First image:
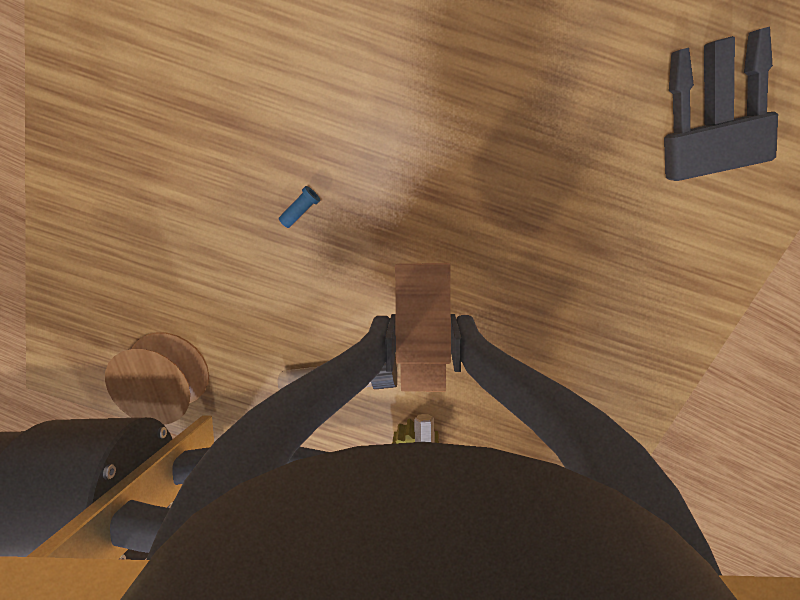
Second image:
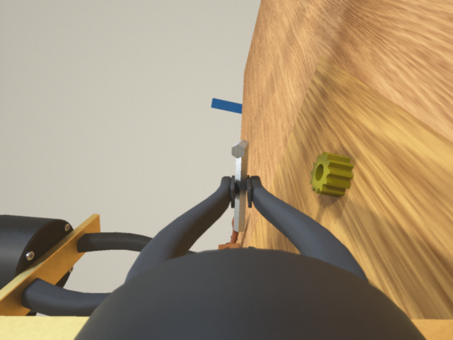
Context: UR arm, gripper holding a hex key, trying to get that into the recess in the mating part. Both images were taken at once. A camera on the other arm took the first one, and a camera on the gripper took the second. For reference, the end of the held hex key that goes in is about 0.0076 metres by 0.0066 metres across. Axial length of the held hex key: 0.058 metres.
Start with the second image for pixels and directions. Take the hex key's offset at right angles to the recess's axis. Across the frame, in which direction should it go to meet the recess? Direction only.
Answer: left
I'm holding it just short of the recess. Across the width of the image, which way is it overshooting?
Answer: To the right.
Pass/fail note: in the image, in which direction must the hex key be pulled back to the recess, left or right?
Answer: Left
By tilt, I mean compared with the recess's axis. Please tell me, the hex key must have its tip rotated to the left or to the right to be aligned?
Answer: To the right.
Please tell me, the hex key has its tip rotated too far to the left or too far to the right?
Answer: Too far to the left.
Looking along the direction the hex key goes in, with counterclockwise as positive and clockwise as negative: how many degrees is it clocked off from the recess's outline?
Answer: -9.9°
